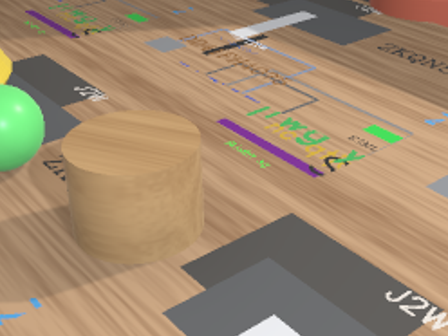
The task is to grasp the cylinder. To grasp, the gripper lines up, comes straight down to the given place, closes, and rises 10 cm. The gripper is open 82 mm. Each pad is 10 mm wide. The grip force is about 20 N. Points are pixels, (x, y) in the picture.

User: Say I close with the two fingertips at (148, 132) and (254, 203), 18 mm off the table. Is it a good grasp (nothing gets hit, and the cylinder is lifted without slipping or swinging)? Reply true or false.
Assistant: false
